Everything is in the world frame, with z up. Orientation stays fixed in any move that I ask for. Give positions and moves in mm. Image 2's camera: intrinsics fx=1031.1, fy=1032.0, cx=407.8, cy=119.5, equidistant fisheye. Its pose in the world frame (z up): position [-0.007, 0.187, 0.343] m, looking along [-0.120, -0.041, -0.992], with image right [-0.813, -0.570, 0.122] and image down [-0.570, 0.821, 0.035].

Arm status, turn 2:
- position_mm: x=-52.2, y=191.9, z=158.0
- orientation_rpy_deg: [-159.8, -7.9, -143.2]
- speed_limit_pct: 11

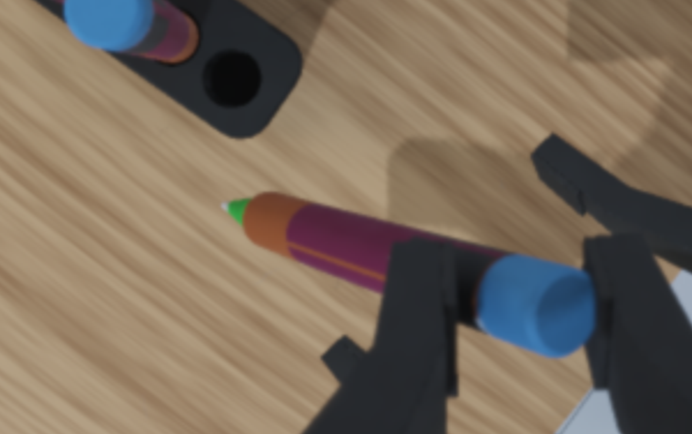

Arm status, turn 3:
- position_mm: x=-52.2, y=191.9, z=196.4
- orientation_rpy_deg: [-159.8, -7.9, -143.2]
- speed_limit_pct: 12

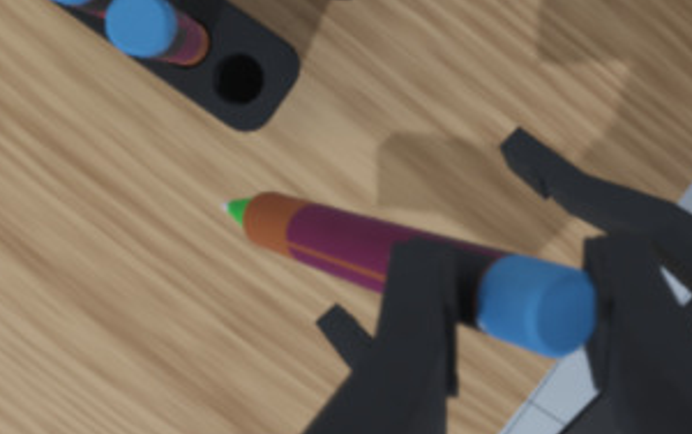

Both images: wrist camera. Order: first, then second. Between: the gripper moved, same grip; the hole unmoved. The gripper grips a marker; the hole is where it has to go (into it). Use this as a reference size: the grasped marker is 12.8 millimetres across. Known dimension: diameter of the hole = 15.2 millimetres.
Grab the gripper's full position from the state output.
x=-52.2, y=191.9, z=196.4

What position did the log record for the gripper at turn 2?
x=-52.2, y=191.9, z=158.0

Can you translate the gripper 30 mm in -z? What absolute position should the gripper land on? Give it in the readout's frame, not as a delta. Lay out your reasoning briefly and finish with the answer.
Now at x=-52.2, y=191.9, z=196.4
Move by x=0.0, y=0.0, z=-30.0
x: -52.2 + 0.0 = -52.2
y: 191.9 + 0.0 = 191.9
z: 196.4 - 30.0 = 166.4
So: x=-52.2, y=191.9, z=166.4
